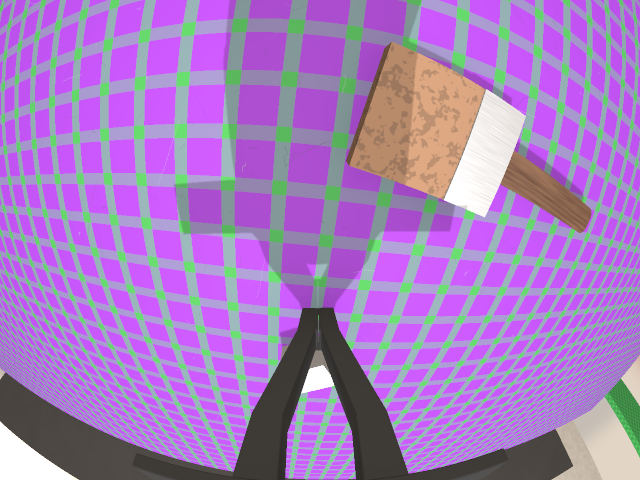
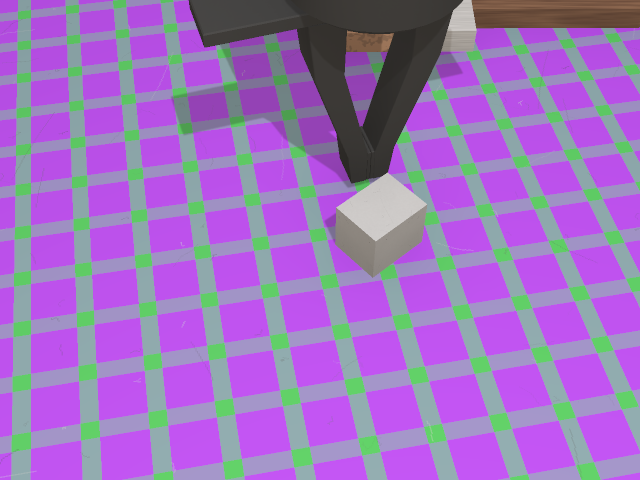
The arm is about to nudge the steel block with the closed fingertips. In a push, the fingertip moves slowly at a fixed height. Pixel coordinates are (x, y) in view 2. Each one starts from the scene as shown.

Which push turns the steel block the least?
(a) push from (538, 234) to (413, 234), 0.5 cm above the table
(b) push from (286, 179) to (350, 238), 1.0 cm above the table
(a)
